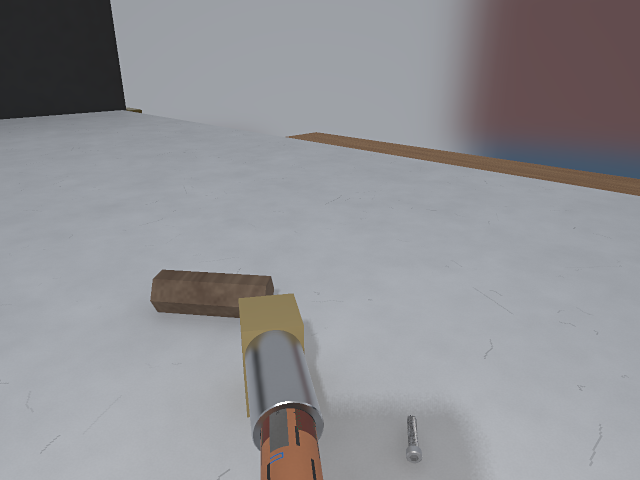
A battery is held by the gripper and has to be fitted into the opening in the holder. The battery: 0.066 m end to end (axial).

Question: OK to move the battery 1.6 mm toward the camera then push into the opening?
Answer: No. That move goes the wrong way. Tilt the battery's tail end 5 degrees right, pivoting on its tip. Shift the battery 1.6 mm away from the camera. Then push it straight in.
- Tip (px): (288, 429)
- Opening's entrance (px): (288, 431)
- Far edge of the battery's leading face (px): (292, 450)
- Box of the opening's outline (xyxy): [260, 408, 315, 453]
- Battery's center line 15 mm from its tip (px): (290, 466)
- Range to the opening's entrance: 16.7 cm
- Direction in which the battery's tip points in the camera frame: [-0.10, -0.36, 0.93]
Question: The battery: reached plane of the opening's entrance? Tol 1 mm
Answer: Yes
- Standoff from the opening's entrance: 0.9 mm
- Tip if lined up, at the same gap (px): (288, 433)
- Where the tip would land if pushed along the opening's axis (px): (288, 427)
